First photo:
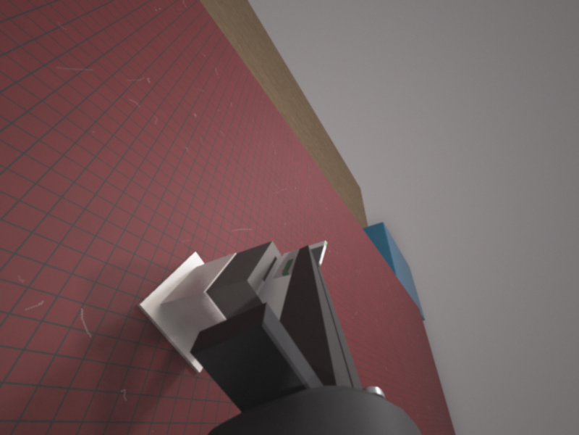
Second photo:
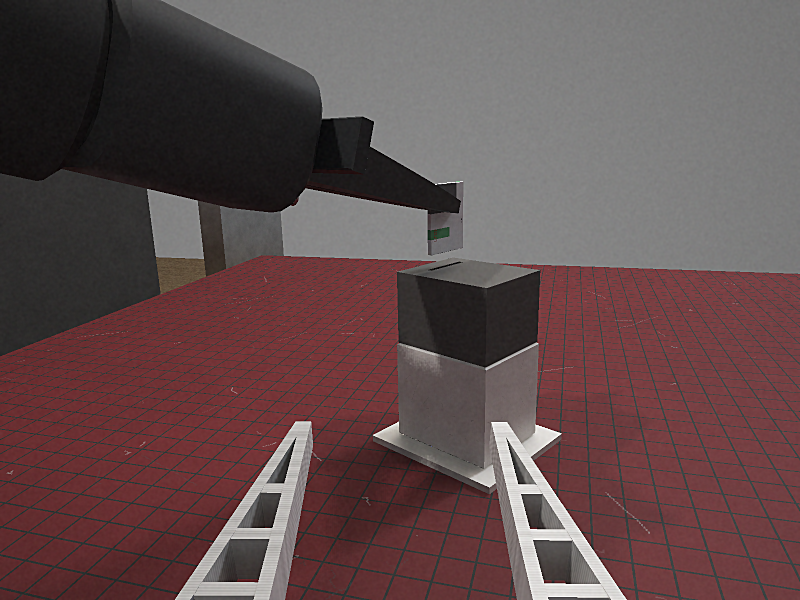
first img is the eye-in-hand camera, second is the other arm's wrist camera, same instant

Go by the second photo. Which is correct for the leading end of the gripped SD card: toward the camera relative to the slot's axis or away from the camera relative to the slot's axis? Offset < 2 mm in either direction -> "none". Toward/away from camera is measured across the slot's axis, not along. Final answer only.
none
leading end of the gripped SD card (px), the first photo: [279, 265]
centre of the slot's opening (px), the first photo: [270, 268]
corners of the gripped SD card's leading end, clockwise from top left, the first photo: [283, 253], [285, 255], [273, 278], [271, 276]
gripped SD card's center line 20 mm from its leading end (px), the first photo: [305, 257]
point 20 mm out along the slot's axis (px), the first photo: [295, 260]
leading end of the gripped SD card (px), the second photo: [445, 251]
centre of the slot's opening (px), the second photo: [445, 266]
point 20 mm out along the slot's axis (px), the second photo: [445, 224]
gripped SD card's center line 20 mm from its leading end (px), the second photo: [445, 209]
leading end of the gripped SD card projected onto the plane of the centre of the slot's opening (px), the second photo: [445, 265]
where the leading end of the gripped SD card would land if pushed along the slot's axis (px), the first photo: [270, 267]
